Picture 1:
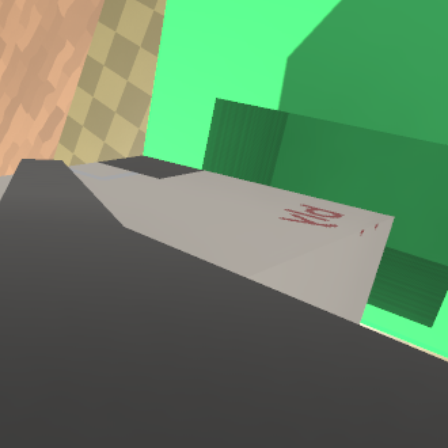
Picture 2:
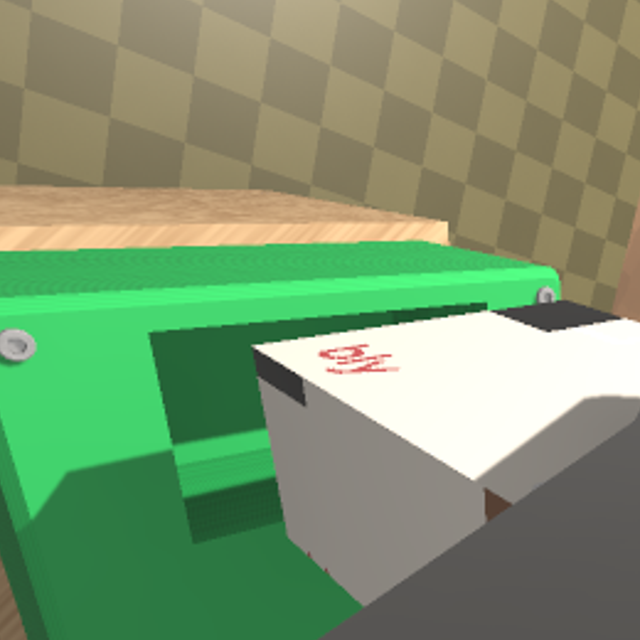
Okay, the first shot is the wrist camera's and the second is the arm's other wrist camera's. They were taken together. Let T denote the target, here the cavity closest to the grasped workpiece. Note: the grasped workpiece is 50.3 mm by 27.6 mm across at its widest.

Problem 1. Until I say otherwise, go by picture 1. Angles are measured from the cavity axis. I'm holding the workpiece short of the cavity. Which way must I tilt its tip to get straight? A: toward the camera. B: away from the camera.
A
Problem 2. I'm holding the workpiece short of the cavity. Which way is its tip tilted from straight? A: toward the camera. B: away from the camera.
B
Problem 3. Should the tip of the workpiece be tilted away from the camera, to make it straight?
No
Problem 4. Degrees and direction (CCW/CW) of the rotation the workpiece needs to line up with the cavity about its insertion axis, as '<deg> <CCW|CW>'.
2 CW
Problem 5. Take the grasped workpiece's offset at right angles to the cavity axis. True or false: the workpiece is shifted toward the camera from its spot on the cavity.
False
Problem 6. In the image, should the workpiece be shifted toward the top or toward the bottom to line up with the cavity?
Toward the top
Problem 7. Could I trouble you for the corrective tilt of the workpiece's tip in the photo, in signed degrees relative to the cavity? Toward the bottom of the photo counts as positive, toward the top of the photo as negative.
-2°
